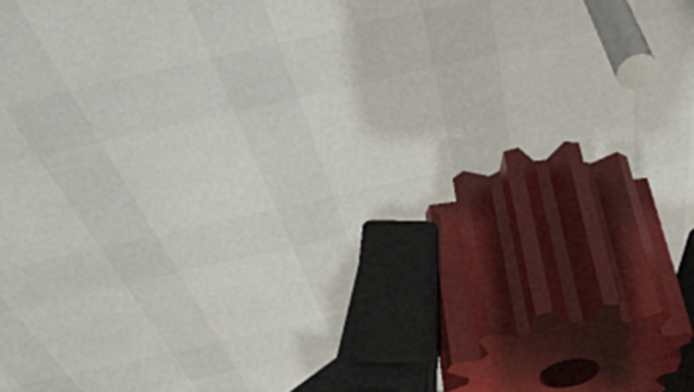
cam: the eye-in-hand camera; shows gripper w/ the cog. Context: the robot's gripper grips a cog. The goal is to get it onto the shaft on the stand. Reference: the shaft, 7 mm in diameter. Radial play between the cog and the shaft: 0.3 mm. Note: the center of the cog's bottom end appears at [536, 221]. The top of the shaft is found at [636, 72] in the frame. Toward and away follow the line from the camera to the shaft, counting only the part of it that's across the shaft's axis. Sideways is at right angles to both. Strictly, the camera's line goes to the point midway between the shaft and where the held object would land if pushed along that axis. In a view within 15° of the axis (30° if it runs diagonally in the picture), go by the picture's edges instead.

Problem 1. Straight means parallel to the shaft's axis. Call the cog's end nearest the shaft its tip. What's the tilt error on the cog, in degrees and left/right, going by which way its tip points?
4° right

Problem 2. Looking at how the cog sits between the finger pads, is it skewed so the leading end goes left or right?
Left

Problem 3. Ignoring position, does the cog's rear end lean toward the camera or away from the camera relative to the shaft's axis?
Away

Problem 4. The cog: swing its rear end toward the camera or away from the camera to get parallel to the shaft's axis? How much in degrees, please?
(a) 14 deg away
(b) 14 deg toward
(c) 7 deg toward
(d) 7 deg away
c

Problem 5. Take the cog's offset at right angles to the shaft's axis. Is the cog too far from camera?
No

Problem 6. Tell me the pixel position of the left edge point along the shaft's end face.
[617, 80]

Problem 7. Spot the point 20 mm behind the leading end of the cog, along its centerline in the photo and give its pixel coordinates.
[563, 346]

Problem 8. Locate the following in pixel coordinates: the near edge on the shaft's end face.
[632, 56]

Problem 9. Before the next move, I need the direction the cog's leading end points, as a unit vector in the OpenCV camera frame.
[-0.13, -0.86, 0.49]

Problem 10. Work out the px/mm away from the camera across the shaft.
4.6

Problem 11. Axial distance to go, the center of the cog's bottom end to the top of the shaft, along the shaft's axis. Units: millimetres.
37 mm

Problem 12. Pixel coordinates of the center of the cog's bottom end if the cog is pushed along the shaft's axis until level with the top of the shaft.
[489, 59]

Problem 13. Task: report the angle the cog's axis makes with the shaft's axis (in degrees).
8 deg
